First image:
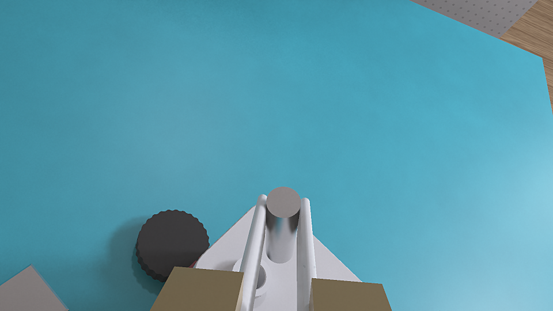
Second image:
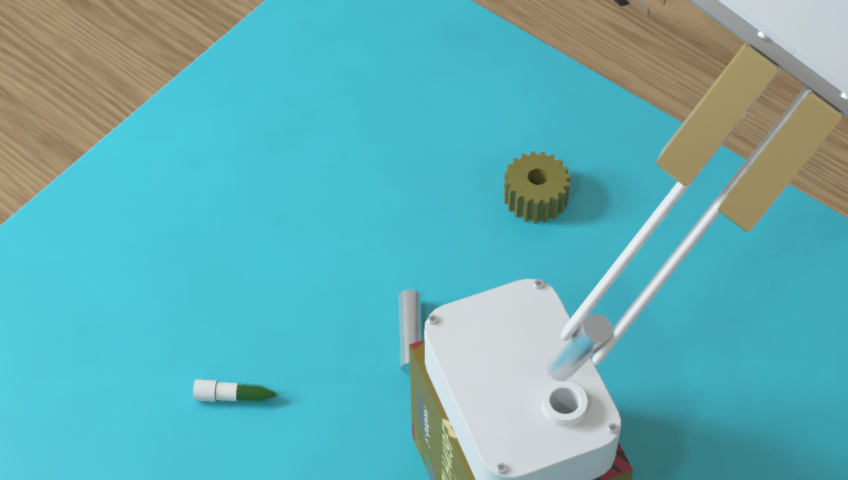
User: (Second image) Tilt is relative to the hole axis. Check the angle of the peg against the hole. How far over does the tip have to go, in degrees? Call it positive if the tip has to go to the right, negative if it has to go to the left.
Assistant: +17°

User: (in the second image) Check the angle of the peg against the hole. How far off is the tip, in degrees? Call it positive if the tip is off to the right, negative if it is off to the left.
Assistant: -17°

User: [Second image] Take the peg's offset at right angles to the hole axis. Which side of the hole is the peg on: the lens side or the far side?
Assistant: the lens side

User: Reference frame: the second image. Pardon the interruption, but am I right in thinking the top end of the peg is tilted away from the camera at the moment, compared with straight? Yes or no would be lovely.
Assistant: No

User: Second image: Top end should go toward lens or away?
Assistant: away

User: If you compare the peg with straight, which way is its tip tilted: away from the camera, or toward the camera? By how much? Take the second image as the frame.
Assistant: Away from the camera, 7 degrees

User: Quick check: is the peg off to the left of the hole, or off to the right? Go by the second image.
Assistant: It's off to the left.

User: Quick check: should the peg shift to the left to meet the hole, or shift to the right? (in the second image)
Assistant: It should shift to the right.
